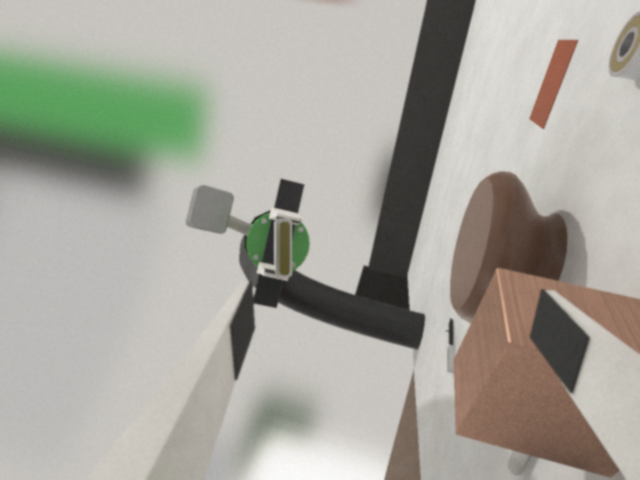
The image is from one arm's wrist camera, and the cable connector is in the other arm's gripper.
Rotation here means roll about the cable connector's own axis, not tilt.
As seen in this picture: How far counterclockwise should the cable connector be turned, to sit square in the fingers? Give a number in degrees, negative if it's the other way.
-13

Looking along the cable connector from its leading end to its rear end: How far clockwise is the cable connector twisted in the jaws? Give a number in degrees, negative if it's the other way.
-13

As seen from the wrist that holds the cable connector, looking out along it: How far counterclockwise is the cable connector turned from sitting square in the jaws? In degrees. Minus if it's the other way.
-13

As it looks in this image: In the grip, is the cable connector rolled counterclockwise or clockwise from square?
Counterclockwise
